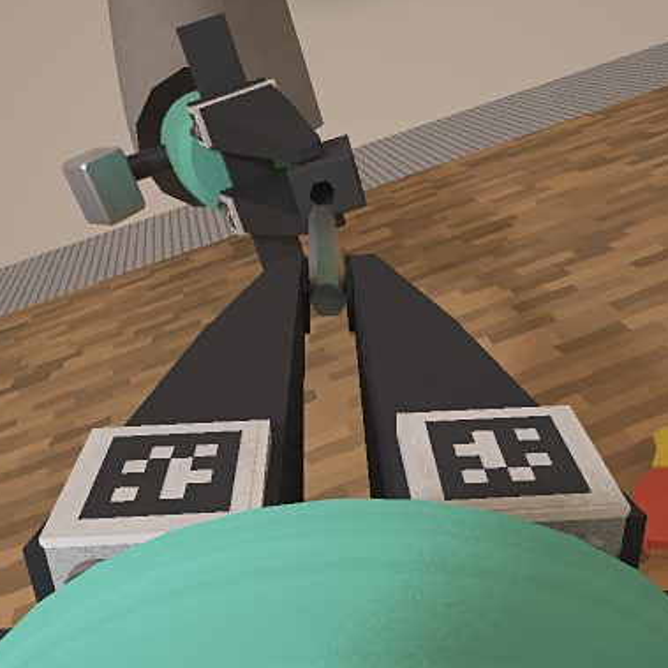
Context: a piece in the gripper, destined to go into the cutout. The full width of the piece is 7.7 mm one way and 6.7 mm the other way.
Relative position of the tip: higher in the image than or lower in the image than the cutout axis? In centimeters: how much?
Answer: Lower, 0.15 cm
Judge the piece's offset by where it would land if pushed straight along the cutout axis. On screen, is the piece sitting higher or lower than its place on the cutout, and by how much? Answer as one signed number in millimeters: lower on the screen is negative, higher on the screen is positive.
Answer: -1.5 mm
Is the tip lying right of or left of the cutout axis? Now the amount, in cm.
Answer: Left, 0.08 cm
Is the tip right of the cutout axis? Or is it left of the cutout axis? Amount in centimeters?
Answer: Left, 0.08 cm
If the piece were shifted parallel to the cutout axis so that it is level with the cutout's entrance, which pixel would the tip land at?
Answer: (320, 198)
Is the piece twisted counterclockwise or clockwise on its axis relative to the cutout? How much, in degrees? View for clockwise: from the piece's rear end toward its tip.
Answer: Clockwise, 14.6°
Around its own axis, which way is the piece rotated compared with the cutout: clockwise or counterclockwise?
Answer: Clockwise
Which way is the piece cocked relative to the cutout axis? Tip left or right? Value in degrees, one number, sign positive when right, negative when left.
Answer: -0.7
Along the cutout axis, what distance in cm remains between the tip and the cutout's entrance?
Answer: Can't tell exactly from nearly end-on: probably 1.10 to 3.70 cm. A side view would help.
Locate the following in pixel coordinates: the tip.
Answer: (321, 216)
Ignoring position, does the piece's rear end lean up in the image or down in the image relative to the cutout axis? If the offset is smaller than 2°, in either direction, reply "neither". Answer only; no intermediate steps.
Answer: Up
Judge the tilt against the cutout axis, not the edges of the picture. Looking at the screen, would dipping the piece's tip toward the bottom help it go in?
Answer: No
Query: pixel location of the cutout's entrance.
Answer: (323, 194)
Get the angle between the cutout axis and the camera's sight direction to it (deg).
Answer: 14.1°
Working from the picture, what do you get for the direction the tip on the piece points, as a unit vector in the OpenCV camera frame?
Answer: [-0.06, -0.37, 0.93]
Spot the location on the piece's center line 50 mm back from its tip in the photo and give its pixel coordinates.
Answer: (325, 260)
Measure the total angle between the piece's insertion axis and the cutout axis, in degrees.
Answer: 4.1°
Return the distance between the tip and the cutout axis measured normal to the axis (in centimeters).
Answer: 0.17 cm
